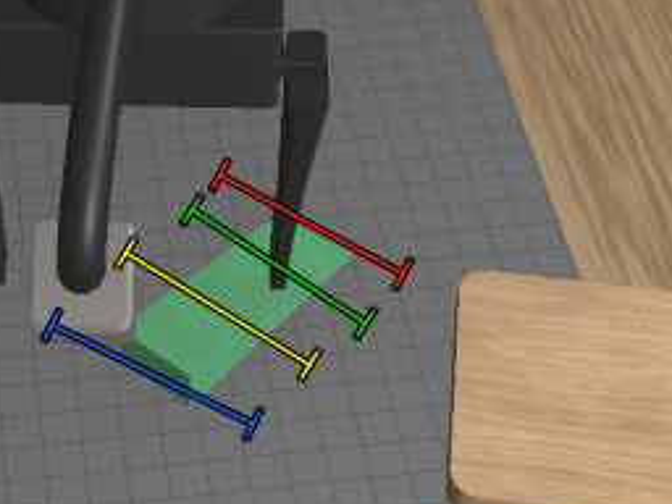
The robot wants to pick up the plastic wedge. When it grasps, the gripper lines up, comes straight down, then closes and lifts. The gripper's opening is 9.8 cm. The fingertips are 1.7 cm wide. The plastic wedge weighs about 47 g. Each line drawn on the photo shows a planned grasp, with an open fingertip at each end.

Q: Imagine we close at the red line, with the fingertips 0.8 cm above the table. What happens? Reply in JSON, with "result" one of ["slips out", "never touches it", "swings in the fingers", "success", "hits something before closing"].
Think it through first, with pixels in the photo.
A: Open fingertips: [219, 175] and [403, 274]
Way in: clear.
Between the pads: nothing. They close 0.3 cm short of it.
Answer: {"result": "never touches it"}
